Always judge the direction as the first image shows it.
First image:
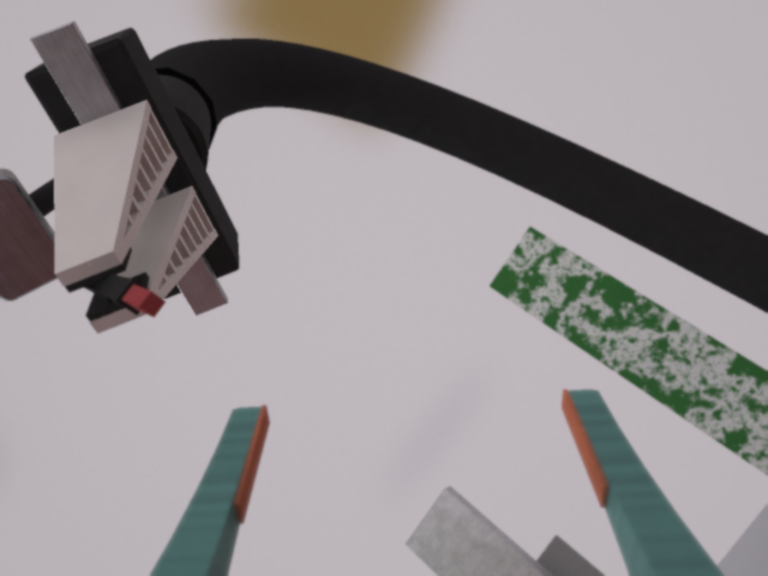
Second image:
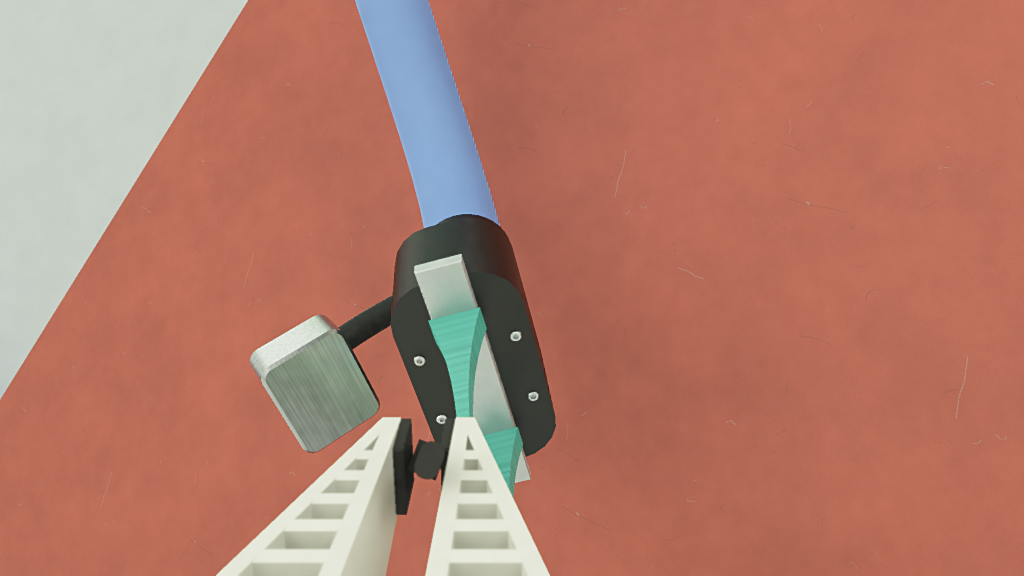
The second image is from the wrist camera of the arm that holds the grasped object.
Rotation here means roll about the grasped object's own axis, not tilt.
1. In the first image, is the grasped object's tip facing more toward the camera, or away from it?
toward

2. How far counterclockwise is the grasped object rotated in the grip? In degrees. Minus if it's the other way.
20

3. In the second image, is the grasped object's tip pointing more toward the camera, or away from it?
away

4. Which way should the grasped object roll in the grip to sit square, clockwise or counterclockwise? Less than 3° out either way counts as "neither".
clockwise
